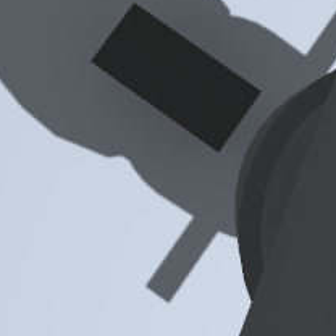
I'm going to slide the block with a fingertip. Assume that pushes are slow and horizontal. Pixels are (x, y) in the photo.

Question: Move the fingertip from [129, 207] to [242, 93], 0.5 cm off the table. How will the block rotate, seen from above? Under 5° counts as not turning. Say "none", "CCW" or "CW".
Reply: CCW
